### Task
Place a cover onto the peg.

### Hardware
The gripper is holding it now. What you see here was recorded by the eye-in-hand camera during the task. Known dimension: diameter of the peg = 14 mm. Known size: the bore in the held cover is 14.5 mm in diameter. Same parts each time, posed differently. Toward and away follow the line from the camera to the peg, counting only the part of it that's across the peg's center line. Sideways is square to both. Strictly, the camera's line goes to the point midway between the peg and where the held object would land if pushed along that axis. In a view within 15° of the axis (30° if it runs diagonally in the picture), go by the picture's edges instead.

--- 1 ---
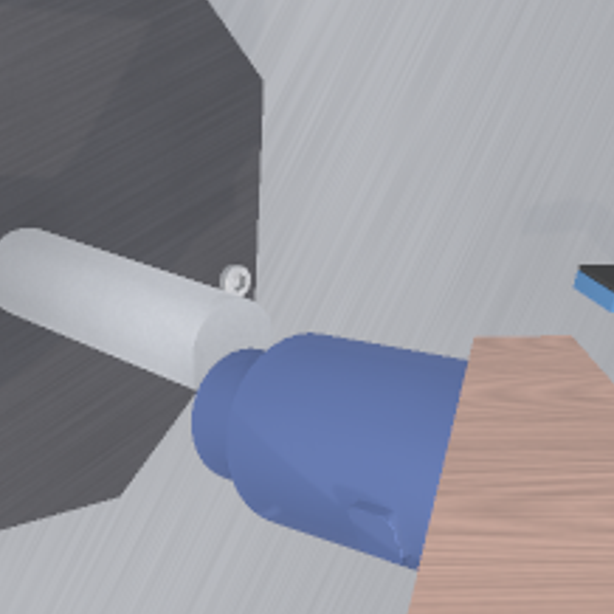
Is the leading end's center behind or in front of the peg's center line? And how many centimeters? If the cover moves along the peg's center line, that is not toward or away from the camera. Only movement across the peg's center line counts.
Behind, 0.45 cm
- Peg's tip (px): (234, 349)

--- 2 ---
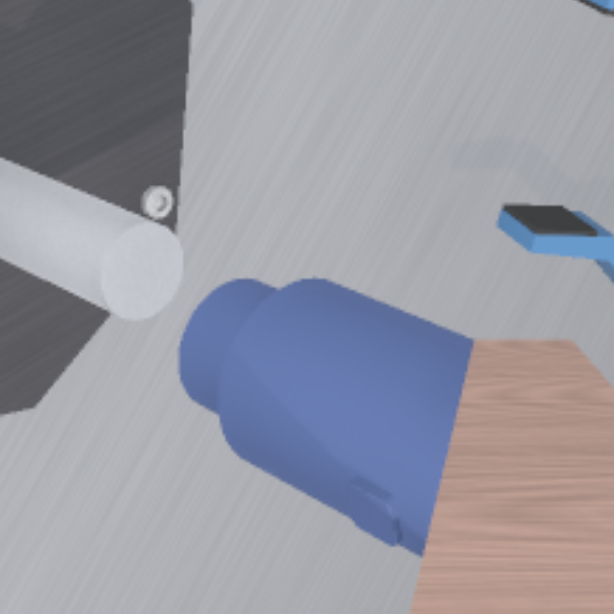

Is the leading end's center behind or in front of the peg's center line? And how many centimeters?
Behind, 0.22 cm
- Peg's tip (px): (143, 272)

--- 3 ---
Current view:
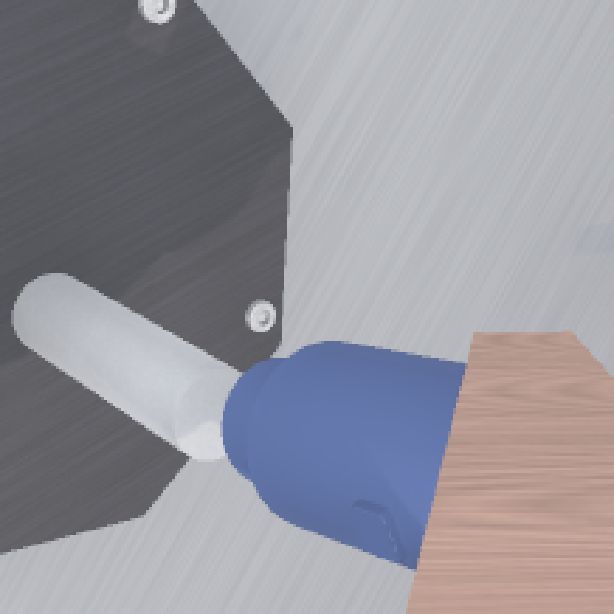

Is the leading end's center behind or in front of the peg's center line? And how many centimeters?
Behind, 0.23 cm
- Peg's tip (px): (216, 415)
